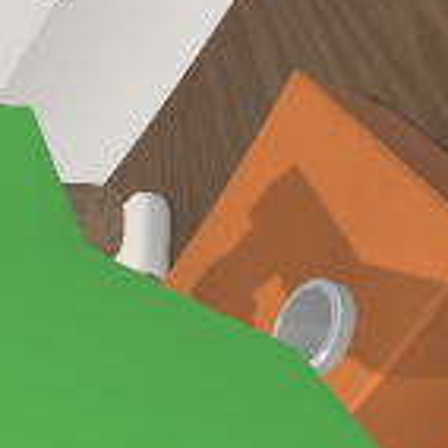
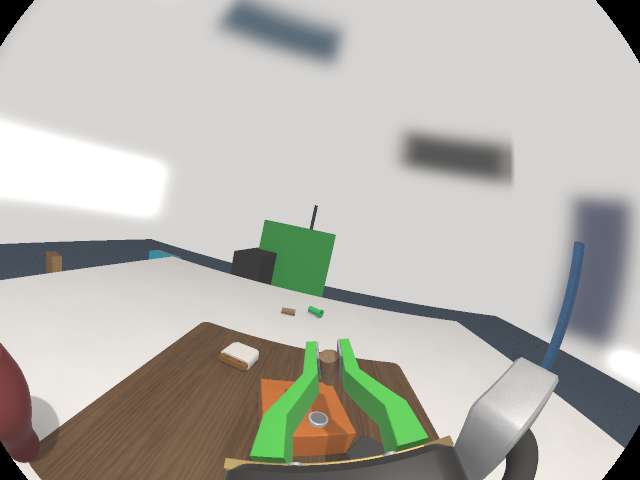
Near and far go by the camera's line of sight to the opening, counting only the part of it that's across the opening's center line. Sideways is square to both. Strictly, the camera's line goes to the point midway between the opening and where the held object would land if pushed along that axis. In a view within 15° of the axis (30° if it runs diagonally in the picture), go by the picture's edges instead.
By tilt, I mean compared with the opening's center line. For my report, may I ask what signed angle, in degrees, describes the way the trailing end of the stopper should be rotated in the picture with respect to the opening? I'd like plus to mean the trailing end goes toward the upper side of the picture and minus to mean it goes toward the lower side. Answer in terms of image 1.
+22°
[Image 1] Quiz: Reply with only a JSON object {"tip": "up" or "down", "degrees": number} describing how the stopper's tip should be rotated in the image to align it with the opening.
{"tip": "down", "degrees": 22}
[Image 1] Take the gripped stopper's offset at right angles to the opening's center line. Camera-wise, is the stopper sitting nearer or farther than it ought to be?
farther
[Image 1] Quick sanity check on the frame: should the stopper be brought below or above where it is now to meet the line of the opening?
Below
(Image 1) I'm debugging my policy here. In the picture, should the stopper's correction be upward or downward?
Downward
